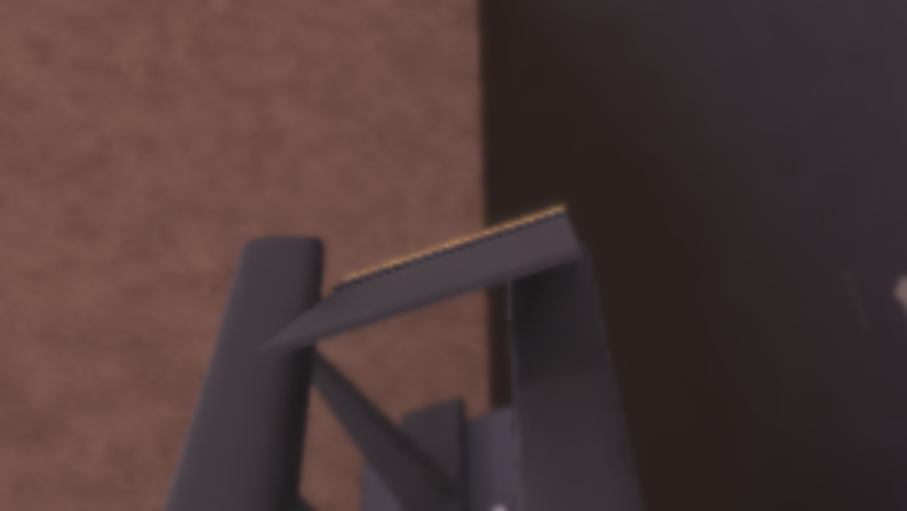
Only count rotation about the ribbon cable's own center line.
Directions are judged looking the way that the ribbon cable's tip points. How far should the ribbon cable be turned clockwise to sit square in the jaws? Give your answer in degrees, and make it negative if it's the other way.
+18.1

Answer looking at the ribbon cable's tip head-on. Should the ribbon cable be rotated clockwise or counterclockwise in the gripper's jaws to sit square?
Counterclockwise

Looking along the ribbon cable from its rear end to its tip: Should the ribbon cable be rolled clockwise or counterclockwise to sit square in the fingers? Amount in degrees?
18.1° clockwise

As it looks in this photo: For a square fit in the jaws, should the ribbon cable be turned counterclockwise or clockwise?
Clockwise

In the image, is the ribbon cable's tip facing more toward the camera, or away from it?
Away
